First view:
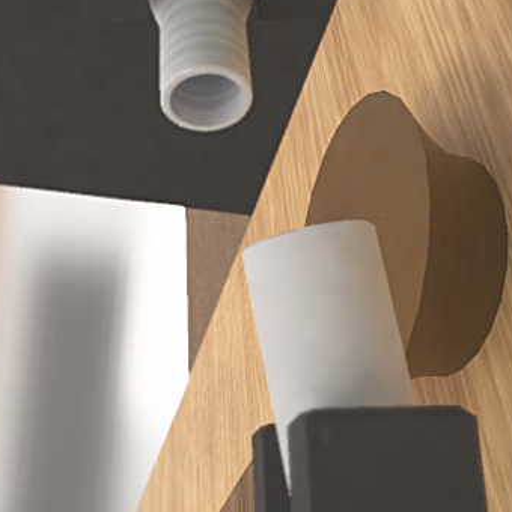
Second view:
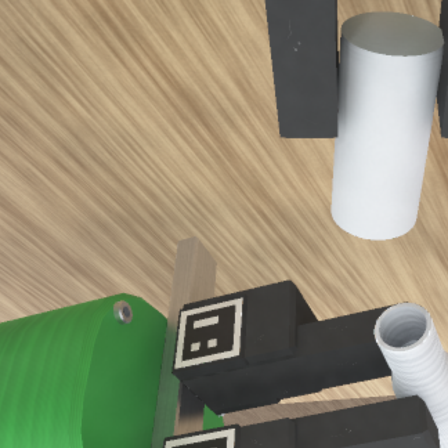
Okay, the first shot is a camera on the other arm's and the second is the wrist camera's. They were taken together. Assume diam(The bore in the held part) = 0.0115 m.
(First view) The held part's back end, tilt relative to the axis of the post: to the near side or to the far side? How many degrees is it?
22° to the far side

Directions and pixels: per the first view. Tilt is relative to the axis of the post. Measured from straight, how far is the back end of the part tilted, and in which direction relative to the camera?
22°, away from the camera

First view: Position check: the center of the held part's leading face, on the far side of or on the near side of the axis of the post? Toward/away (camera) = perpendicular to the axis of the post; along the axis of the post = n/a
Far side

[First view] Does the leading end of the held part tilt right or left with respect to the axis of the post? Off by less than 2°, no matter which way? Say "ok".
Left

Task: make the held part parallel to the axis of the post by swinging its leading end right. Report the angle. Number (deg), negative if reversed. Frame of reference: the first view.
6
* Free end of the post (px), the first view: (206, 101)
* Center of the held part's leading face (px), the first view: (307, 239)
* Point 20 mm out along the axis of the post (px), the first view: (213, 242)
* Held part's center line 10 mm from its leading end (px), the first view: (327, 331)
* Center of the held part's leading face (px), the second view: (373, 214)
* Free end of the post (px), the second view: (402, 326)
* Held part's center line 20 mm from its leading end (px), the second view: (385, 102)
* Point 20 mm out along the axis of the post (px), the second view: (372, 258)
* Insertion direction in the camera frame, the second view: [0.28, 0.53, 0.80]
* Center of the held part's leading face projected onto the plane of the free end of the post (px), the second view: (401, 282)
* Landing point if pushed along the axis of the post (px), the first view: (289, 104)

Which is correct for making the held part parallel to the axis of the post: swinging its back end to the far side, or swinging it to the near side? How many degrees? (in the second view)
5° to the near side

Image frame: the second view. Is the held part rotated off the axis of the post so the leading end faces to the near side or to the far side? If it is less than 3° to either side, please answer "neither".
Near side
